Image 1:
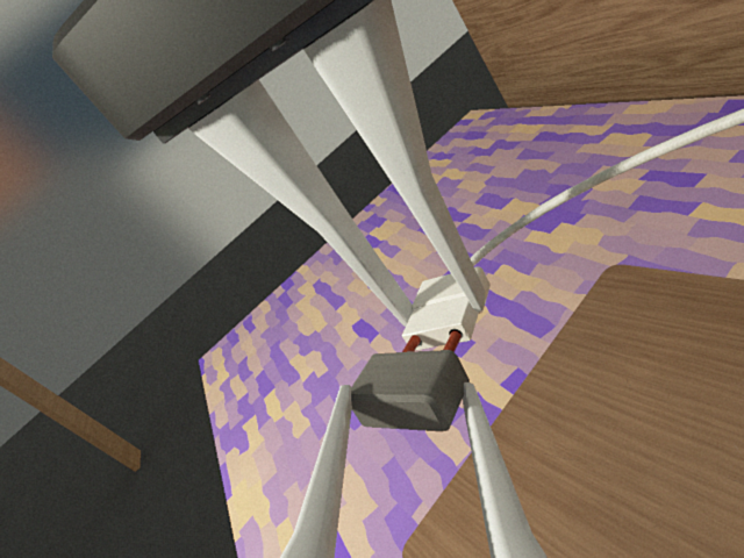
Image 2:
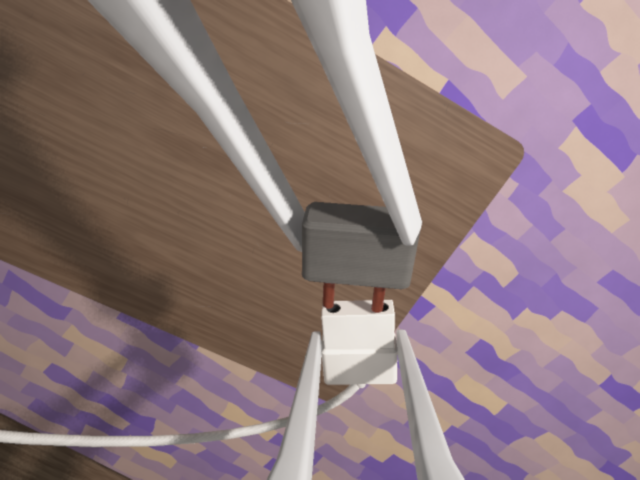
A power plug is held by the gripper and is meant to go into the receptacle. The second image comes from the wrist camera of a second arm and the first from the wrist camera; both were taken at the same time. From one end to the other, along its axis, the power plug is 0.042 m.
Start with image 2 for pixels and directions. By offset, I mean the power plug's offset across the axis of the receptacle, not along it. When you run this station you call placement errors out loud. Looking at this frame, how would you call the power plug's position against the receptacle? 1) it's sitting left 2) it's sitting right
1

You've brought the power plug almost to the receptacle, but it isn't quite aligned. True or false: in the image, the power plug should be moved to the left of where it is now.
False

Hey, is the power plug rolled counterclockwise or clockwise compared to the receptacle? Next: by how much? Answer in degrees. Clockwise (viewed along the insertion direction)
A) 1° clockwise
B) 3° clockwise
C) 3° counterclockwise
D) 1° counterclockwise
B

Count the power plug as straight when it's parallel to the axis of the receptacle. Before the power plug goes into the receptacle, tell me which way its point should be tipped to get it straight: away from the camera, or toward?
Toward

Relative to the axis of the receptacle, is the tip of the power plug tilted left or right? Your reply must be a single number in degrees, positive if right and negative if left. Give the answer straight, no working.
-6

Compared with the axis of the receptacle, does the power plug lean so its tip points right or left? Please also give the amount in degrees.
left, 6°

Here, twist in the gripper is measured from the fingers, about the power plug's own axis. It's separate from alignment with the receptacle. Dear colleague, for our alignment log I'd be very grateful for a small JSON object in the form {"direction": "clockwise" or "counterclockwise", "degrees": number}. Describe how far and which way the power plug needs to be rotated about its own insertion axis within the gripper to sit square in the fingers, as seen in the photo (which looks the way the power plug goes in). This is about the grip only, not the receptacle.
{"direction": "clockwise", "degrees": 26}

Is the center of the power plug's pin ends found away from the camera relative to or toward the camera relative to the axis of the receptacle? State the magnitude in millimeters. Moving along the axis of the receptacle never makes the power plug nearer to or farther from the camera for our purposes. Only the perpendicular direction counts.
toward, 2 mm

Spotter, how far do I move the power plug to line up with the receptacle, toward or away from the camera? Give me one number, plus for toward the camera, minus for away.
-2 mm

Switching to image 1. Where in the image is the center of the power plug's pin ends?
(435, 336)

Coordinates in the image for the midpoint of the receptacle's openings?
(435, 338)

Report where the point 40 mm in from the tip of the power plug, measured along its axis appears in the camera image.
(395, 411)

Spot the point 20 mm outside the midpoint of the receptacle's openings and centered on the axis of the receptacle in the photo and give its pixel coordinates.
(422, 373)

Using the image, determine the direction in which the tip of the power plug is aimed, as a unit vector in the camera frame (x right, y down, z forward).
[0.44, -0.57, 0.69]

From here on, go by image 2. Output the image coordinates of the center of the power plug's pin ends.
(352, 307)

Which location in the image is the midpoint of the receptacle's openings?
(357, 307)

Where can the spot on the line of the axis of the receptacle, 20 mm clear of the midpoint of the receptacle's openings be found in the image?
(355, 266)

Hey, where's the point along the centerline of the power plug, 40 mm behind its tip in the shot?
(360, 220)

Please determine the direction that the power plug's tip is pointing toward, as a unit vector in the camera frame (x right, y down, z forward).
[-0.03, 0.83, 0.56]

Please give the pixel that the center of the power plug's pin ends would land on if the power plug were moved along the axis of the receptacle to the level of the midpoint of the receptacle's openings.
(352, 311)

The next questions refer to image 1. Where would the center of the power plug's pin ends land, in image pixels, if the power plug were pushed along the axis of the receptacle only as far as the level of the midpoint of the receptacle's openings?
(437, 333)

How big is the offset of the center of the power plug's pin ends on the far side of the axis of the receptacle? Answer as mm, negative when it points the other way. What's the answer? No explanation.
-3

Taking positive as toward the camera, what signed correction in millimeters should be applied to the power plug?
-3 mm
